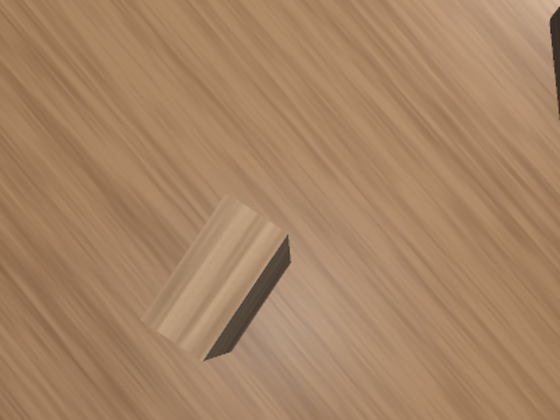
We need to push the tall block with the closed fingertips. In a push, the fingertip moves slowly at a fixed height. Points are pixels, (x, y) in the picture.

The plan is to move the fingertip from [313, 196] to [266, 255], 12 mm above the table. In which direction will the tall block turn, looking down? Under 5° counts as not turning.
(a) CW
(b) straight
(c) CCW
b
